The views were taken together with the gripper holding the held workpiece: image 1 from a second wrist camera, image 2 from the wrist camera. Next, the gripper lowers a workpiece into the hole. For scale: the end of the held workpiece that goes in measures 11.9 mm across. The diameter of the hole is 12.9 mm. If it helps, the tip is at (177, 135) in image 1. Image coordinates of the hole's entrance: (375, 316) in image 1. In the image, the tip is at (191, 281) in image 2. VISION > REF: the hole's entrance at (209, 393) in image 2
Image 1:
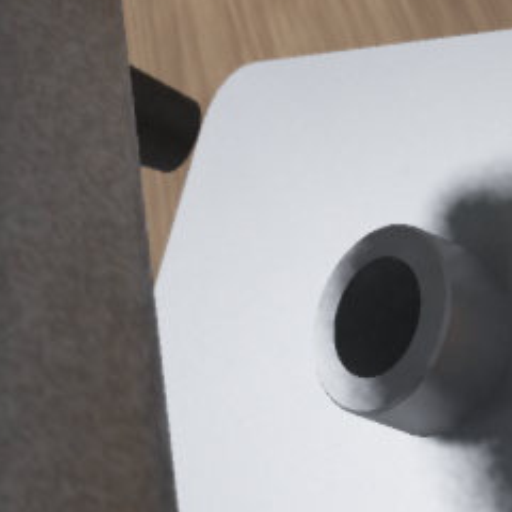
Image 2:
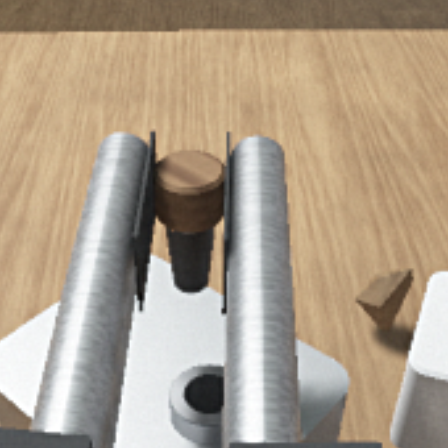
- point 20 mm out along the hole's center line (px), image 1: (218, 254)
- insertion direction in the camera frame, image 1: [0.87, 0.37, 0.34]
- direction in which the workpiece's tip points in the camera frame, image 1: [0.87, 0.37, 0.34]
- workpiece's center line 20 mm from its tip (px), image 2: (190, 220)
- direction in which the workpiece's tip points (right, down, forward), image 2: [-0.01, 0.87, 0.50]
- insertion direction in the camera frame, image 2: [-0.01, 0.87, 0.50]
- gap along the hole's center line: 18.3 mm
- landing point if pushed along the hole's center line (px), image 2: (192, 330)
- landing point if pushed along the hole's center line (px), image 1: (305, 189)
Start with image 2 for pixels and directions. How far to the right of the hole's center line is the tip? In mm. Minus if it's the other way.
-4.3
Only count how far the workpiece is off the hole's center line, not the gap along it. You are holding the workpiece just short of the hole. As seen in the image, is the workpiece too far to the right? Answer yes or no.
No
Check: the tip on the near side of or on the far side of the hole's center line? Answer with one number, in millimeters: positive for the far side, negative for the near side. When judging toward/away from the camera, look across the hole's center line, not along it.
21.8
